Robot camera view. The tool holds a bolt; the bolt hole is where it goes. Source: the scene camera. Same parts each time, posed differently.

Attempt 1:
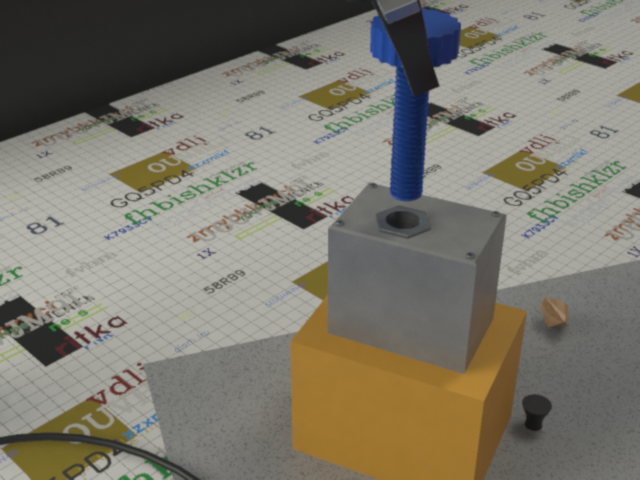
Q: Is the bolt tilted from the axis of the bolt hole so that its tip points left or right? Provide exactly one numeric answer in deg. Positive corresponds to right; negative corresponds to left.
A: 0
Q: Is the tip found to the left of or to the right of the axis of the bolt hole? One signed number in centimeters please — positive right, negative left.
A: +0.08
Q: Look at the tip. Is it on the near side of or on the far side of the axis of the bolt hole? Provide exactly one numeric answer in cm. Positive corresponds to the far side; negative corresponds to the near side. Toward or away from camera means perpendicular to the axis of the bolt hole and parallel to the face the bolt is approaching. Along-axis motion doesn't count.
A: +0.17
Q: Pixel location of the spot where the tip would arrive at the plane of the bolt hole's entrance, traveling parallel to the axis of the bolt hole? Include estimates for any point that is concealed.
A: (404, 218)
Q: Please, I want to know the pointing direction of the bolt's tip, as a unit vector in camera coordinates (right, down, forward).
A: [0.00, 0.84, 0.54]

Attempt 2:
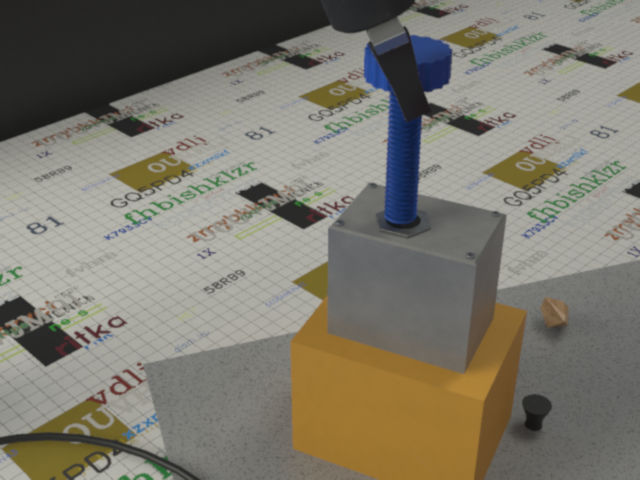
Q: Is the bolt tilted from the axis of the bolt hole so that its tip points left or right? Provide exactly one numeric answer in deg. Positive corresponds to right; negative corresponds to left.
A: 0
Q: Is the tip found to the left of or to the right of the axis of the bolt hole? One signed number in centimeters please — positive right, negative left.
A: -0.17
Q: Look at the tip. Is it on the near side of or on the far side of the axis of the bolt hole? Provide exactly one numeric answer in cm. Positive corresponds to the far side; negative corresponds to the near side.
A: +0.14
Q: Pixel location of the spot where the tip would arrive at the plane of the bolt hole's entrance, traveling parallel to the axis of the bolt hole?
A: (400, 218)
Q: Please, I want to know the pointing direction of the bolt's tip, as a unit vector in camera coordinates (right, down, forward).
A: [0.00, 0.86, 0.52]

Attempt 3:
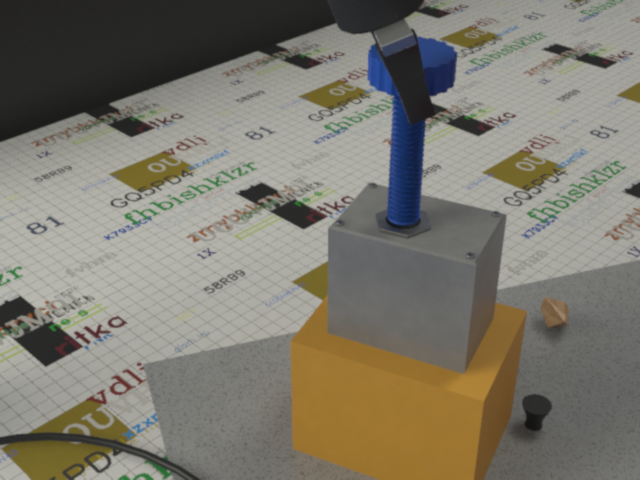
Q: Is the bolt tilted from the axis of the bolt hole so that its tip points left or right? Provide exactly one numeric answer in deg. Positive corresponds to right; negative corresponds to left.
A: 0
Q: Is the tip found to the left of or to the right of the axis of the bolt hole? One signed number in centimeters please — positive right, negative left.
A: 0.00
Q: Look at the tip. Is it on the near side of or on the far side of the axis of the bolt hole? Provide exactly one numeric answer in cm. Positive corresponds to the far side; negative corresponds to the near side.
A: 0.00
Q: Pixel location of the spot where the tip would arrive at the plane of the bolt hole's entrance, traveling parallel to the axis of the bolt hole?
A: (403, 219)
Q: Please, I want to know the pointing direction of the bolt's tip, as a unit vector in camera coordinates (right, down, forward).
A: [0.00, 0.84, 0.54]

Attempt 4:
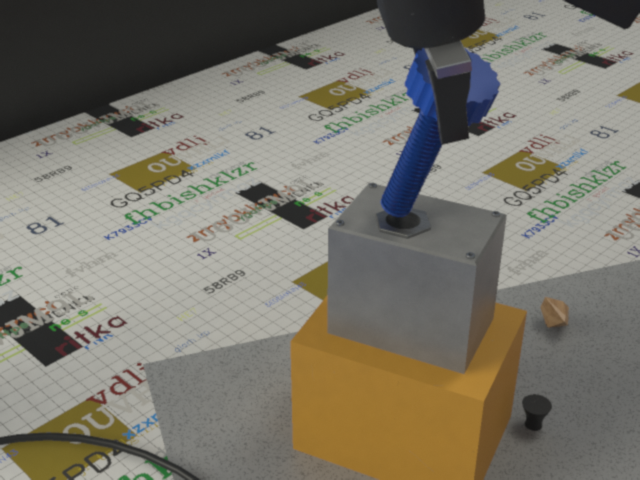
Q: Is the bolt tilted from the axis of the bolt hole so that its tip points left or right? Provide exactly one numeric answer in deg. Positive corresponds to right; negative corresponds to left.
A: -16
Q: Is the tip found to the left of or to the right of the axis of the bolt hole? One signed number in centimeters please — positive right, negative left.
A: -0.51
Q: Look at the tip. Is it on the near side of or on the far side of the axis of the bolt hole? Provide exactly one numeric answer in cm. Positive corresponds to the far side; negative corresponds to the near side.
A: +0.82
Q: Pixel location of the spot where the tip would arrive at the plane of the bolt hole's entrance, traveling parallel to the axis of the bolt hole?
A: (395, 212)
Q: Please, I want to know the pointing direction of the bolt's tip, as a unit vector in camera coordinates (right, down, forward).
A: [-0.25, 0.64, 0.72]

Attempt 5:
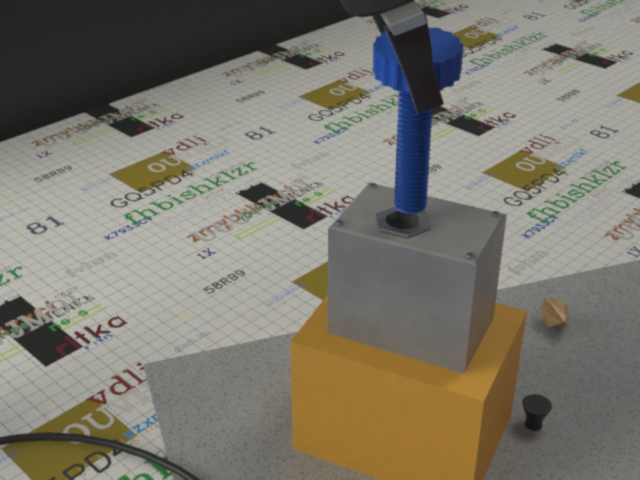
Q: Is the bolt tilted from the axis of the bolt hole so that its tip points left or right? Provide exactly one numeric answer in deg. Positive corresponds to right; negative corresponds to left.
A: +1
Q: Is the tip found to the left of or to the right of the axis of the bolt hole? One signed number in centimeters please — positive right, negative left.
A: +0.38
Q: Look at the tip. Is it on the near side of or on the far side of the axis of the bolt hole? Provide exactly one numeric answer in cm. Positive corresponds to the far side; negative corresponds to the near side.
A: +0.36
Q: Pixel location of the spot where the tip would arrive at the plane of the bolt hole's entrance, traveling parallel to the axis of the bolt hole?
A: (409, 217)
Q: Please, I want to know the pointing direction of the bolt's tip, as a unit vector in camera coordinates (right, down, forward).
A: [0.02, 0.79, 0.61]
